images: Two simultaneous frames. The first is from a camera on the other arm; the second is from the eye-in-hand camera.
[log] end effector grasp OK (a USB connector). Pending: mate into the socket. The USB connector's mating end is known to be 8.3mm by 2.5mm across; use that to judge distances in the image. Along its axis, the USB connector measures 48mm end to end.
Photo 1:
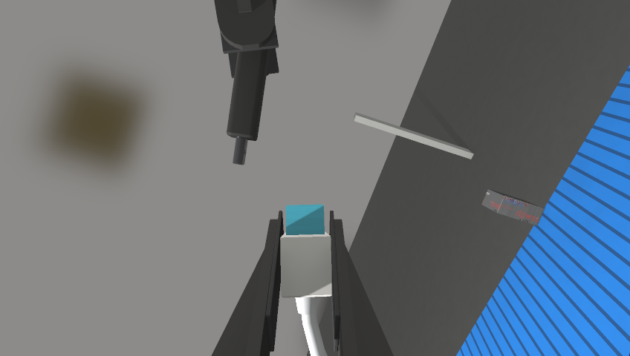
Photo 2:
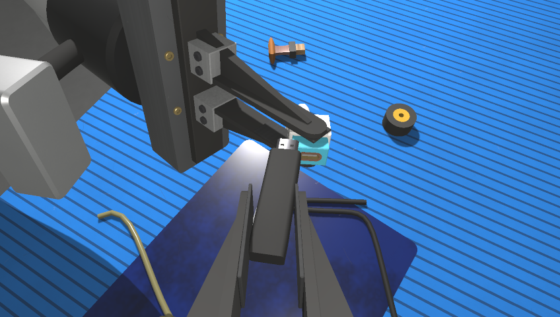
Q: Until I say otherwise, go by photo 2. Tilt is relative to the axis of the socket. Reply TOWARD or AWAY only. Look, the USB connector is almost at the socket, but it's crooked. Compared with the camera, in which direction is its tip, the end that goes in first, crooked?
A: TOWARD

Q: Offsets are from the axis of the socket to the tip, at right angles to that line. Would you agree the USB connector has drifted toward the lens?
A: Yes

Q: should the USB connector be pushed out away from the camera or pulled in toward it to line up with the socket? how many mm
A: pushed out away from the camera, 18.3 mm

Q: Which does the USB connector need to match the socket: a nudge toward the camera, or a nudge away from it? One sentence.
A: It needs a nudge away from the camera.

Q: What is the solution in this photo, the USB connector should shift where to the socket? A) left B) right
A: B

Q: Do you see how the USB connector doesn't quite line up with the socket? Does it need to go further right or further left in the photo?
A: It needs to go further right.

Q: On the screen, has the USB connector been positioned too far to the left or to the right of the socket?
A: It has been positioned too far to the left.

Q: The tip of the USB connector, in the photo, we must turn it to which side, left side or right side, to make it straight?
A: left
